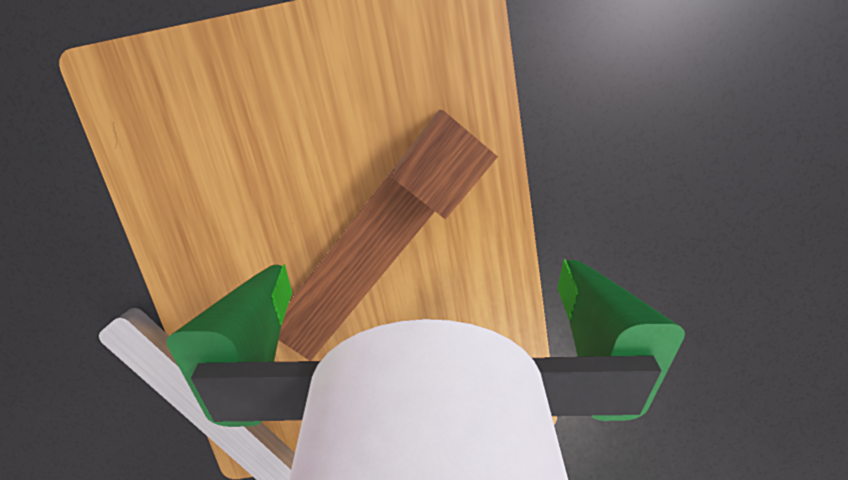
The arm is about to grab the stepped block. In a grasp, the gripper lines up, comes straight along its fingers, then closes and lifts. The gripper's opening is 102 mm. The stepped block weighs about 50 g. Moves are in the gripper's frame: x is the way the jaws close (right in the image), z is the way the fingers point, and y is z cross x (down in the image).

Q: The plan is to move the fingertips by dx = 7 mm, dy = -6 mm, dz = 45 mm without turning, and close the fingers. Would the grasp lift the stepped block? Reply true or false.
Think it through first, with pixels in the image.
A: Open fingertips: [324, 201] and [551, 197]
Their height above the table: 28 mm
Way in: clear.
The fingers overlap it by 17 mm from their tips.
They meet a corner or a slope.
That's too steep for friction to hold.
Answer: false
